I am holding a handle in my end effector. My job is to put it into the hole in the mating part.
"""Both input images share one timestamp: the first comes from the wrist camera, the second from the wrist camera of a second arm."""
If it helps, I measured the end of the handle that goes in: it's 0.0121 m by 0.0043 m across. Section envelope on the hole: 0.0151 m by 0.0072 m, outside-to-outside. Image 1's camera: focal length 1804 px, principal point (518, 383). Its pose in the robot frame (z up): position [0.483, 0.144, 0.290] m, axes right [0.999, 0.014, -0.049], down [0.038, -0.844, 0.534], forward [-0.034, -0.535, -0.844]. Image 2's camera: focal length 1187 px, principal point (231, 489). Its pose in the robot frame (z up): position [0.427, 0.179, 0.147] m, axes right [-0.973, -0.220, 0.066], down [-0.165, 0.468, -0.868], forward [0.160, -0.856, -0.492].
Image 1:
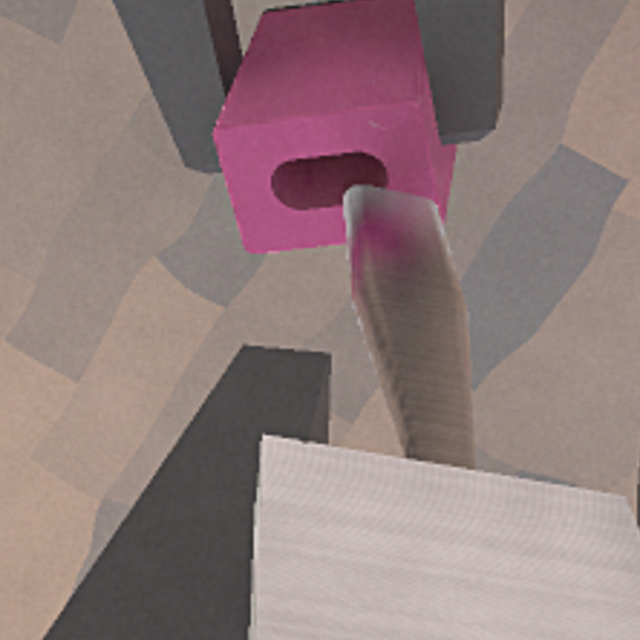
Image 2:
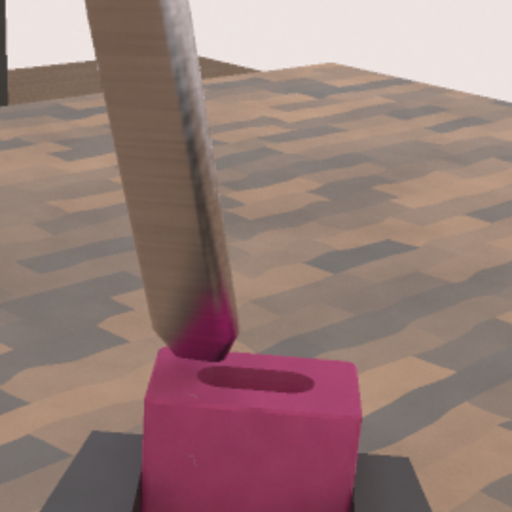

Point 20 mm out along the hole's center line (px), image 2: (269, 223)
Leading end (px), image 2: (200, 354)
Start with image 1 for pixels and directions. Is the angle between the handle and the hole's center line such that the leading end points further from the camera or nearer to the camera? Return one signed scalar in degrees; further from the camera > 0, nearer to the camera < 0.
15
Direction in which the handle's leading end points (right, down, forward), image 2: [0.14, 0.77, 0.62]
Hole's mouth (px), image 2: (255, 379)
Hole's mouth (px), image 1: (329, 181)
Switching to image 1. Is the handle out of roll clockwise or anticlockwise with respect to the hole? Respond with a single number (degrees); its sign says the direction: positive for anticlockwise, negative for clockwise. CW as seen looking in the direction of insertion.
-23
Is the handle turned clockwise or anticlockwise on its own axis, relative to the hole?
Clockwise
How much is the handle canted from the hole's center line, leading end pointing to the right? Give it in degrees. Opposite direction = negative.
-6
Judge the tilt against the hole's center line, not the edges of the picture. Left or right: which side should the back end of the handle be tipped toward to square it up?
Left
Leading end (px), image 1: (389, 200)
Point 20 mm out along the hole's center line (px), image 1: (306, 261)
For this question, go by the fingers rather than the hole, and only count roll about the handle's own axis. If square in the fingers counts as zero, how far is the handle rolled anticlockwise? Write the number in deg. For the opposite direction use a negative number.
-8
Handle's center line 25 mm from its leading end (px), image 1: (400, 257)
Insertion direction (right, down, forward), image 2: [-0.07, 0.88, 0.46]
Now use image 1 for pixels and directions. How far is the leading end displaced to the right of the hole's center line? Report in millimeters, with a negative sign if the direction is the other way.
7.8
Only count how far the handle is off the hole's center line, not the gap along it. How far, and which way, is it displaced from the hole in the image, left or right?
7.8 mm right
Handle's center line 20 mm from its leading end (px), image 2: (174, 211)
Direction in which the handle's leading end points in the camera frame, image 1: [-0.12, -0.35, 0.93]
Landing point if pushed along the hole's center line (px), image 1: (390, 194)
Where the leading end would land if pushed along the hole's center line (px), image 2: (199, 366)
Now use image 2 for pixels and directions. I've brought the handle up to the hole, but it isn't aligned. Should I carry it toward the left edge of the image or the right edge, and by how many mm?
The right edge, 7.2 mm
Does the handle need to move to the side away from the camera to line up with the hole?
No
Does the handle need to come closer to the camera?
Yes.
